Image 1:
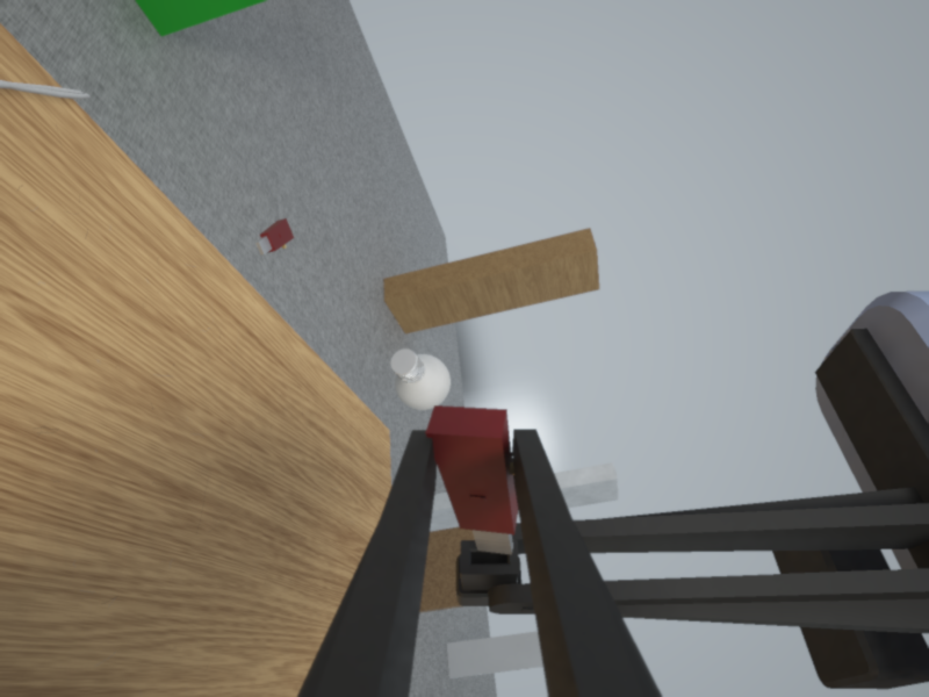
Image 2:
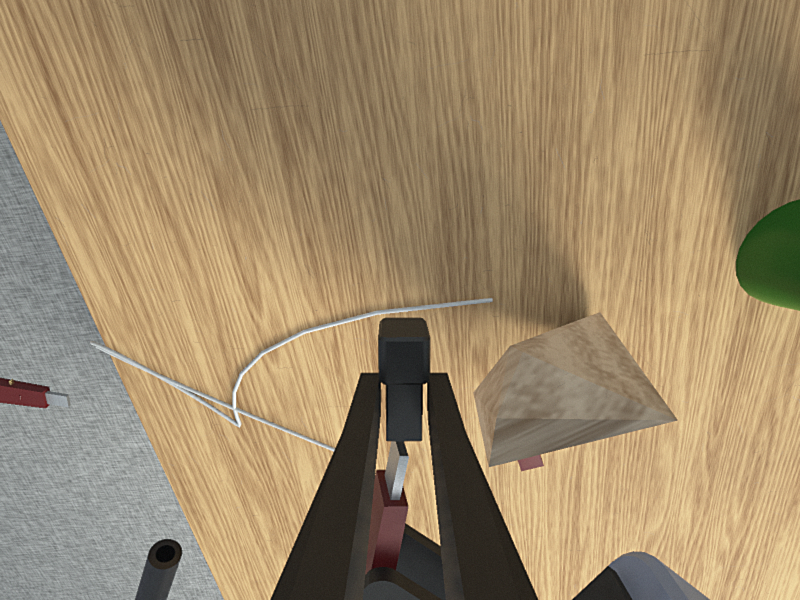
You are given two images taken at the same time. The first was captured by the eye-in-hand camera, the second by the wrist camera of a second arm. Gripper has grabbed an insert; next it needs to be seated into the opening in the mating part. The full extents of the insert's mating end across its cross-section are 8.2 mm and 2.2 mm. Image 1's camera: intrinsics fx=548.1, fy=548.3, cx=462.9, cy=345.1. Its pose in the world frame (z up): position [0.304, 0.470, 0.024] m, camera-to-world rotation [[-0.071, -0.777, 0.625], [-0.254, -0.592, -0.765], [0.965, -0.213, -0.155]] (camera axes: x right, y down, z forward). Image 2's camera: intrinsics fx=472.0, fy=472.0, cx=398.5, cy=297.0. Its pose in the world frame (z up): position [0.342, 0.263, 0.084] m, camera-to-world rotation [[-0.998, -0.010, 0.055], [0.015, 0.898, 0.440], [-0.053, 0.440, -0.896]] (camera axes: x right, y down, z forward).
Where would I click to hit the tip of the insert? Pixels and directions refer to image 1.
[495, 548]

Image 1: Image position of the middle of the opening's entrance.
[489, 556]

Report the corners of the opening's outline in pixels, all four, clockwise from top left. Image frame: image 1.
[470, 550], [507, 550], [508, 562], [470, 563]

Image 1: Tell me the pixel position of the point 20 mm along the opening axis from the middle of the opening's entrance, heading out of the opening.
[490, 525]

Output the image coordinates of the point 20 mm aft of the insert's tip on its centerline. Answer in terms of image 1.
[484, 500]

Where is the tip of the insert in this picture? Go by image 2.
[400, 444]

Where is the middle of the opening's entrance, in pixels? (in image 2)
[403, 425]

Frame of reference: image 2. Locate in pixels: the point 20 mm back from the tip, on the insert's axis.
[386, 511]

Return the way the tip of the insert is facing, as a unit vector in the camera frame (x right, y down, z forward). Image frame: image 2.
[0.17, -0.92, -0.34]

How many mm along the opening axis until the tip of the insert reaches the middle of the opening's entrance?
3.9 mm

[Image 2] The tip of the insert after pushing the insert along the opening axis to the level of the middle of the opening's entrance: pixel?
[400, 429]

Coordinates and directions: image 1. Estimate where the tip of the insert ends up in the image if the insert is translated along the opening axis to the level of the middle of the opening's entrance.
[495, 553]

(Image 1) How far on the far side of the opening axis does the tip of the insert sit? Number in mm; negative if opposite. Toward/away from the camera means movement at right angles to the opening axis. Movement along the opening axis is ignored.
0.8

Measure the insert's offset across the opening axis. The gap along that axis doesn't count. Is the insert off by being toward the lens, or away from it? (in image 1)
Away from the lens, 0.8 mm.

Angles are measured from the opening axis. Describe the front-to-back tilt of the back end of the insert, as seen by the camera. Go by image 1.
Leaning away from the camera

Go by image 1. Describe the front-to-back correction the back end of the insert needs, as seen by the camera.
Leaning toward the camera

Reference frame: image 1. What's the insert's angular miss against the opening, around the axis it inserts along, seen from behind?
11 degrees clockwise

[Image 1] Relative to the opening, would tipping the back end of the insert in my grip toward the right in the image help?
Yes

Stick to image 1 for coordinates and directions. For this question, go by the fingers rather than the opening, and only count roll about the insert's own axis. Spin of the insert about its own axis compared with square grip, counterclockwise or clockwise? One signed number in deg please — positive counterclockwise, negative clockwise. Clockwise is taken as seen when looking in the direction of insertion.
-12
